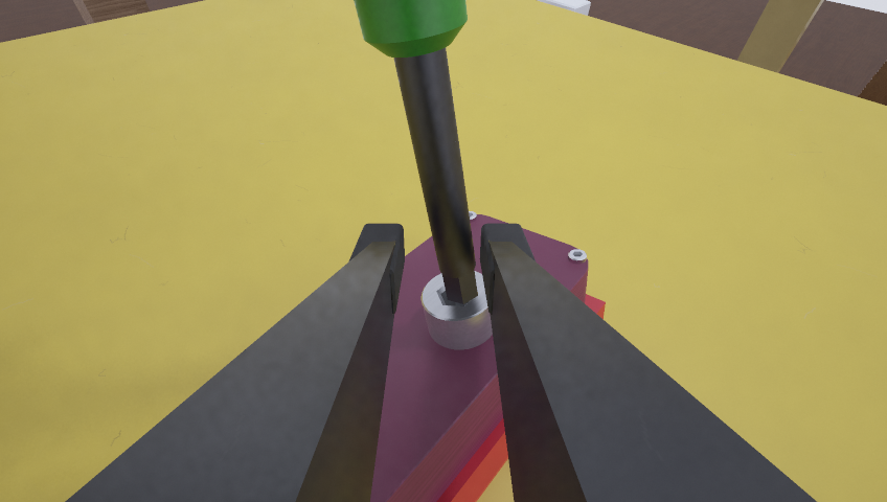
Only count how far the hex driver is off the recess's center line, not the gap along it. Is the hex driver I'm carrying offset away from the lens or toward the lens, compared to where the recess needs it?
It's offset toward the lens.

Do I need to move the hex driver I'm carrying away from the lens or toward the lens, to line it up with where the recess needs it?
I need to move it away from the lens.

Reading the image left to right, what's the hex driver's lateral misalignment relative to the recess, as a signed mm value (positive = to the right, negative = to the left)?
+1.4 mm

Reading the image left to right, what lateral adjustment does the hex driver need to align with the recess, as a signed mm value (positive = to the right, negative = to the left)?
-1.4 mm

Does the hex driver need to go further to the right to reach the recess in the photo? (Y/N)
N

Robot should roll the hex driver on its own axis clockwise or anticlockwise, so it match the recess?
anticlockwise
